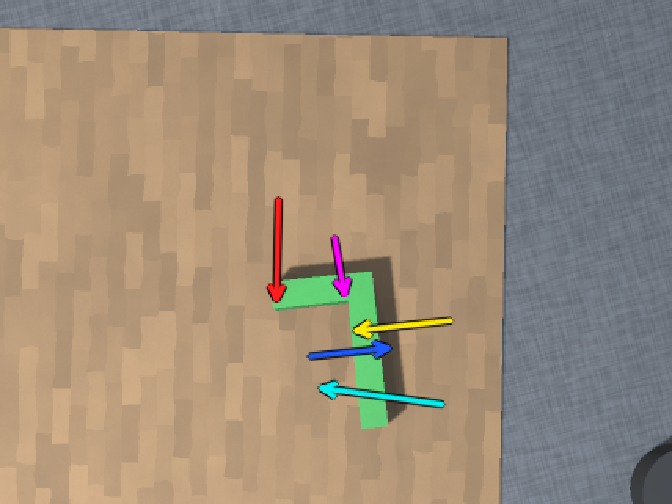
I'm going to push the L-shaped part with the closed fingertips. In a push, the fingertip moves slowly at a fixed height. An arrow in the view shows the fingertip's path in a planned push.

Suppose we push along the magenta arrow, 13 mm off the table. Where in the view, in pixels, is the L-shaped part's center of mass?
[348, 331]

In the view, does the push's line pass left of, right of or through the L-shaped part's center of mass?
Through it

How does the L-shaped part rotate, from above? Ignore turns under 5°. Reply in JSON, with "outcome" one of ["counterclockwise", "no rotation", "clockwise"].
{"outcome": "no rotation"}
